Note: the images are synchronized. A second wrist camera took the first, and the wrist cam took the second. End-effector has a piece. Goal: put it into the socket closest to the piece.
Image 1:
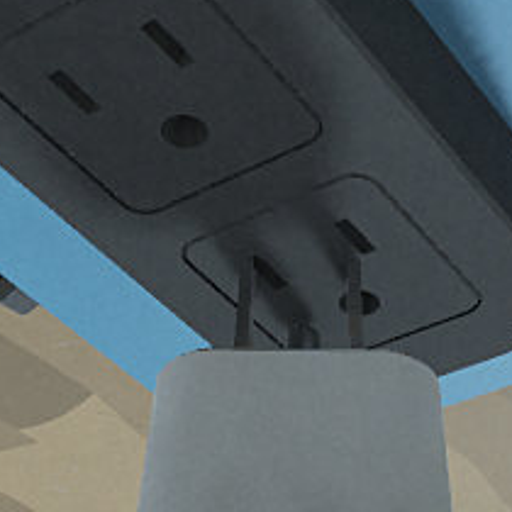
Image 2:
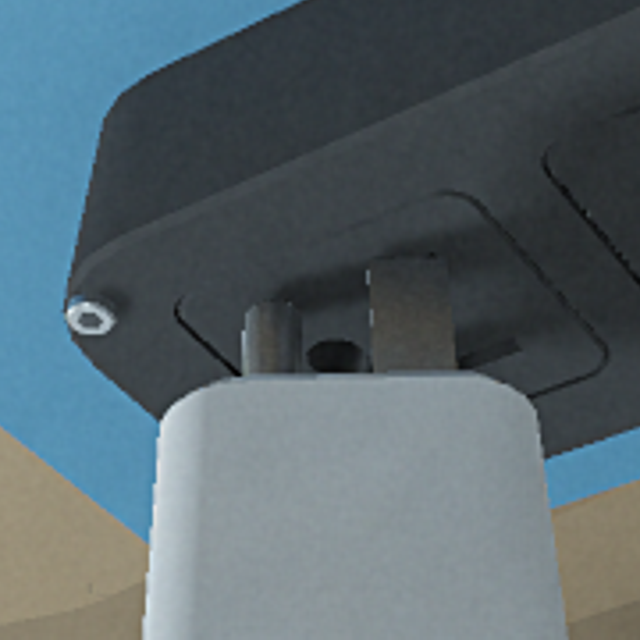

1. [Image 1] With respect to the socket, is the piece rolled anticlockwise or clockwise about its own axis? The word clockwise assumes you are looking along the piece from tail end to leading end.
Clockwise
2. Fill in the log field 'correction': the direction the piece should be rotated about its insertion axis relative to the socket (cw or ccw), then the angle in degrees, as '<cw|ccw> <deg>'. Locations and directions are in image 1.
ccw 33
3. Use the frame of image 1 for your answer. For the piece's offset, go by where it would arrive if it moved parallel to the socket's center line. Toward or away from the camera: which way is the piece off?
Away from the camera
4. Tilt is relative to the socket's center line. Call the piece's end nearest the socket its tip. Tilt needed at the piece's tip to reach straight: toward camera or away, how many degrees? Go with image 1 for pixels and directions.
Toward, 3°
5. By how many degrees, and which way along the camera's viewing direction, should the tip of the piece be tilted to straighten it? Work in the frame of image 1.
3° toward the camera
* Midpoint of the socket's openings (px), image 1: x=333, y=278
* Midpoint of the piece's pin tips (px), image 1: x=301, y=303
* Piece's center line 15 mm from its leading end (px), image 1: x=298, y=413
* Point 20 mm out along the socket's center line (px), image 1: x=333, y=435
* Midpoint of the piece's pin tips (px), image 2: x=344, y=311
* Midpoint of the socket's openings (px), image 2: x=393, y=336
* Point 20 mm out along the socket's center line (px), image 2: x=391, y=562
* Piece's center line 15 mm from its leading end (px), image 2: x=348, y=477
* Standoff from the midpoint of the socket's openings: 0.7 mm
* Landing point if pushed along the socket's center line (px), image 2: x=344, y=305
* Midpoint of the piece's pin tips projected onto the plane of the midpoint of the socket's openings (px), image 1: x=301, y=298
